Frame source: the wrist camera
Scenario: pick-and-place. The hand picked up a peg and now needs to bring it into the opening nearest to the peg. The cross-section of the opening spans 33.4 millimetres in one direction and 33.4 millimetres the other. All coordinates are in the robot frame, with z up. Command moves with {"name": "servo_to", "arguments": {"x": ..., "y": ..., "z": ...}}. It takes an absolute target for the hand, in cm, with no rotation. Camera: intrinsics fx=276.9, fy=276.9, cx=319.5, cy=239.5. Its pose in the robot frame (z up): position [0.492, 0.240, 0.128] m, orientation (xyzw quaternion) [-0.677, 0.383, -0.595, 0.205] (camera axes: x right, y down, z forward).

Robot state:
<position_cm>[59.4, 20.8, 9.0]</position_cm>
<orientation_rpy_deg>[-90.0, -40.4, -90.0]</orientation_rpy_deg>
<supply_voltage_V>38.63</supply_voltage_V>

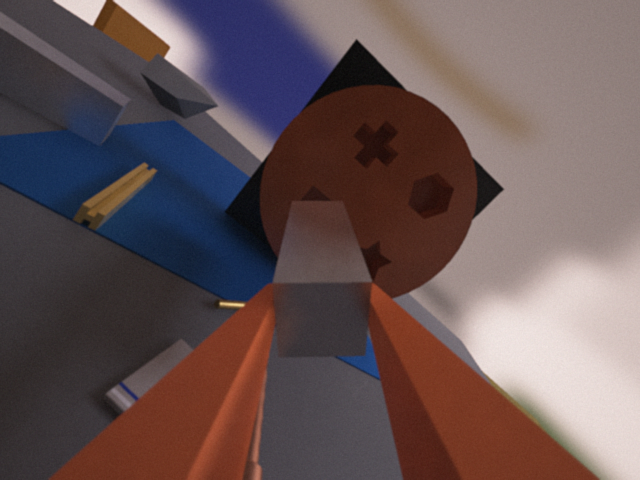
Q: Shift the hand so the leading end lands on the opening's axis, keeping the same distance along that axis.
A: {"name": "servo_to", "arguments": {"x": 59.4, "y": 20.8, "z": 8.8}}
